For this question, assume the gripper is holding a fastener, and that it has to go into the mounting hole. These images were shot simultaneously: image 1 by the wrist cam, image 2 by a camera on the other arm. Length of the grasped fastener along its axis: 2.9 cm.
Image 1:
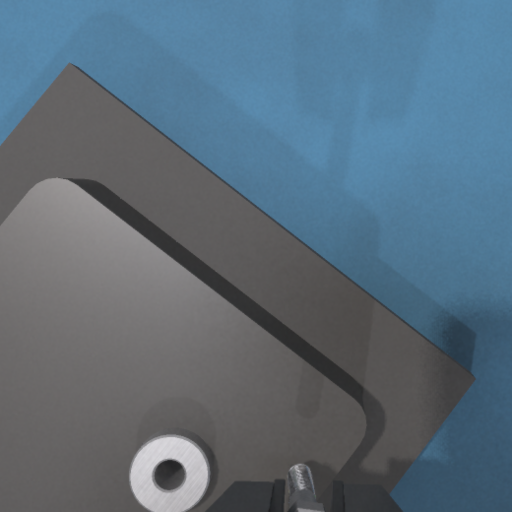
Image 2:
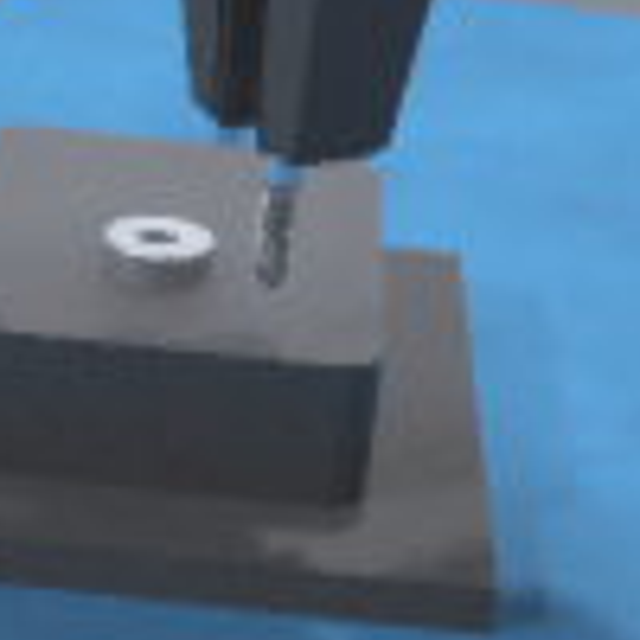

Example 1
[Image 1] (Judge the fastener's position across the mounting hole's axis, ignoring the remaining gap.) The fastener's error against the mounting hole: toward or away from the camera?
Toward
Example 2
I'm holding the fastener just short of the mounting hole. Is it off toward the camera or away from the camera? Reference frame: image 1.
It's off toward the camera.
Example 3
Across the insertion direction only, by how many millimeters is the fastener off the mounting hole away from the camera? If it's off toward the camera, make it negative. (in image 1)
-8.3 mm
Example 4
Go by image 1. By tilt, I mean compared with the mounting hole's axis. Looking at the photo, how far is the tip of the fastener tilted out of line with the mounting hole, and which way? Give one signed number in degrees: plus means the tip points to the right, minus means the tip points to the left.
-4°
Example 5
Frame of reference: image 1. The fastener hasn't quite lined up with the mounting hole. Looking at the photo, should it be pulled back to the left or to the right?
It should be pulled back to the left.
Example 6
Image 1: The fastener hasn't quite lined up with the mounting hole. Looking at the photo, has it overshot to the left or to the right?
It has overshot to the right.
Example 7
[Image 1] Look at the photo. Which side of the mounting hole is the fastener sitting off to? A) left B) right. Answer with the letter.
B
